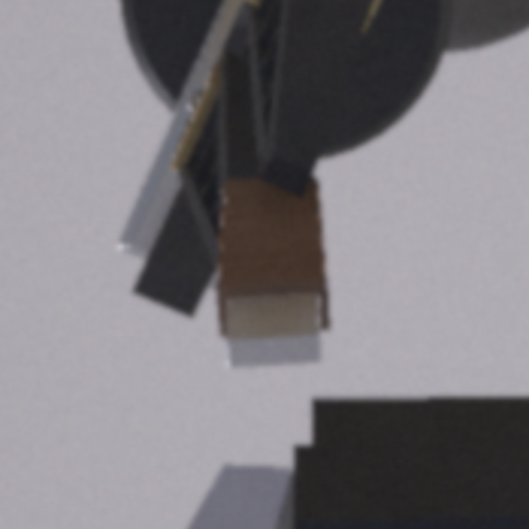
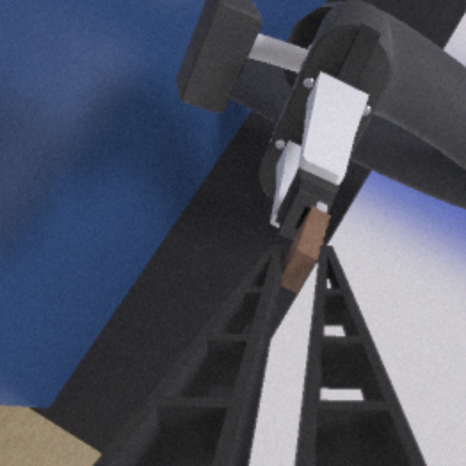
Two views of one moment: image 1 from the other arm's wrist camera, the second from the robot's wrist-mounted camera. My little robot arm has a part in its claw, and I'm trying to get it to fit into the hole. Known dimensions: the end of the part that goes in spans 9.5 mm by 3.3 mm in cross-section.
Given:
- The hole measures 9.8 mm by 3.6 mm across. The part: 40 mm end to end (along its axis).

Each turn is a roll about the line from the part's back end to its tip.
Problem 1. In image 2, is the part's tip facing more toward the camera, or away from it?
Away
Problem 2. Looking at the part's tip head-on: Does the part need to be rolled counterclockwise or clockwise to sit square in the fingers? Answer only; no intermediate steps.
Clockwise
